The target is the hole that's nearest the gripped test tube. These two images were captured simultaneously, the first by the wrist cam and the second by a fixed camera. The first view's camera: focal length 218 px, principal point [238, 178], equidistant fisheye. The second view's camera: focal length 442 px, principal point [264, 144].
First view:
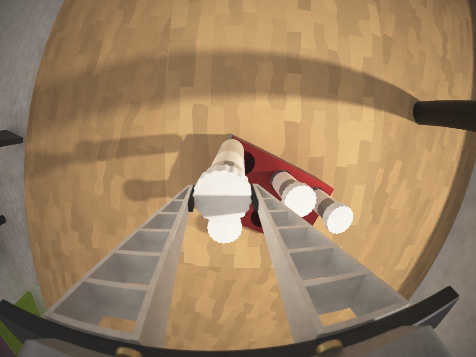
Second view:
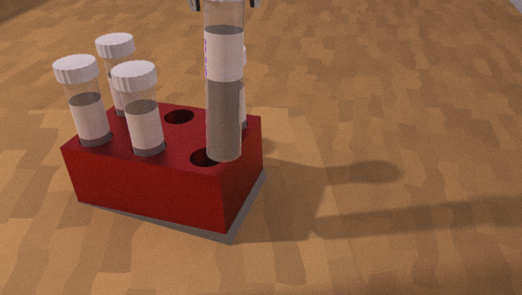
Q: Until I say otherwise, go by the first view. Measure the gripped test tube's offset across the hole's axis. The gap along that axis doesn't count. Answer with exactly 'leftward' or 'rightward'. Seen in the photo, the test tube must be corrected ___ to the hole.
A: rightward
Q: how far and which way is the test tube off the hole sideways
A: 13 mm left
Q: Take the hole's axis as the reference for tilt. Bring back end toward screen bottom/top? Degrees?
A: Toward screen top, 4°
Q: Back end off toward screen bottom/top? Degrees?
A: Toward screen bottom, 4°
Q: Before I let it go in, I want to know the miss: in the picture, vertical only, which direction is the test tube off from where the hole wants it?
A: Up
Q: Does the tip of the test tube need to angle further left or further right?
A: Further left
